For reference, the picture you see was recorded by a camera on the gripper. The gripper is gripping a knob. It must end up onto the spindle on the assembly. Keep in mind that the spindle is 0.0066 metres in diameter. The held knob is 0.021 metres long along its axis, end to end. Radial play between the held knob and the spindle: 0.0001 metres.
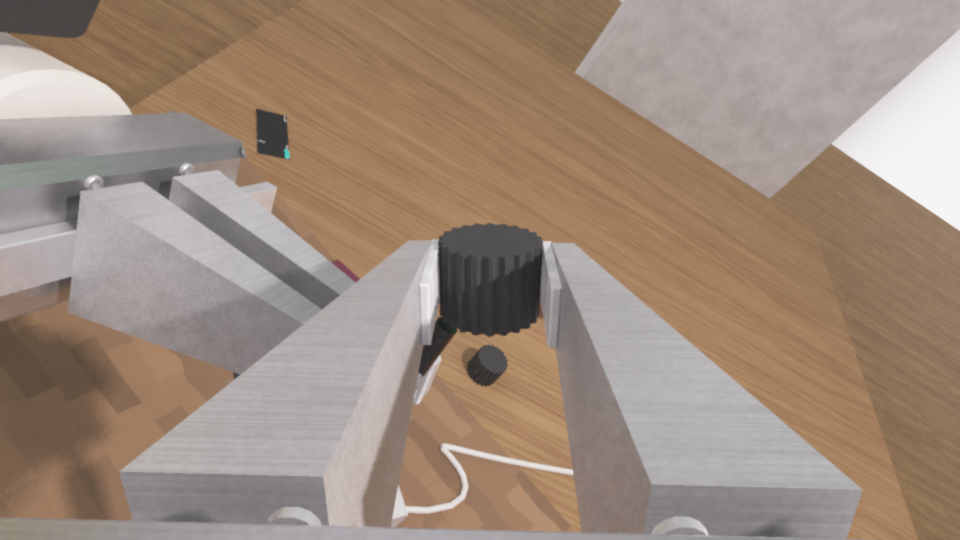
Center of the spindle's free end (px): (447, 325)
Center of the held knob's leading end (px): (489, 312)
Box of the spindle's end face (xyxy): [436, 316, 457, 333]
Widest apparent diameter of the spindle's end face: 24 px
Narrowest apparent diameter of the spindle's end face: 12 px
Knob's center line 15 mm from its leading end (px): (490, 261)
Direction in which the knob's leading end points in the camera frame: [-0.01, 0.92, 0.38]
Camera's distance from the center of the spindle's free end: 16.5 cm
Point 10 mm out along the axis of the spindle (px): (466, 299)
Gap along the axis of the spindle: 10.1 mm
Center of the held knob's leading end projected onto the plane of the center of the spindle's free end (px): (469, 338)
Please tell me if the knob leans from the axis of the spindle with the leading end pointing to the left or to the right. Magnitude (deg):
Right, 32°
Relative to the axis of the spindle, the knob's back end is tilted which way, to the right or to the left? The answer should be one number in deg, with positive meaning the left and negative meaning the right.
32
